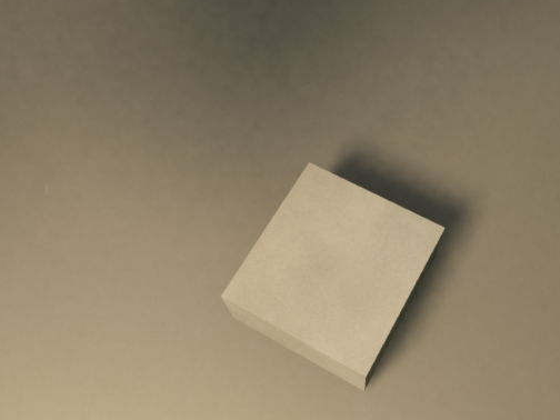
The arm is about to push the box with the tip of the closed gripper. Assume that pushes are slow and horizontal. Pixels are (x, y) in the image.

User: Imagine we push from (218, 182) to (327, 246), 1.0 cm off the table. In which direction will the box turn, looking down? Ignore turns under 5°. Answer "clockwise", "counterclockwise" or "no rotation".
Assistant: clockwise

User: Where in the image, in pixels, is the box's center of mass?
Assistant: (336, 273)

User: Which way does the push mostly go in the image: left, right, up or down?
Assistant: right
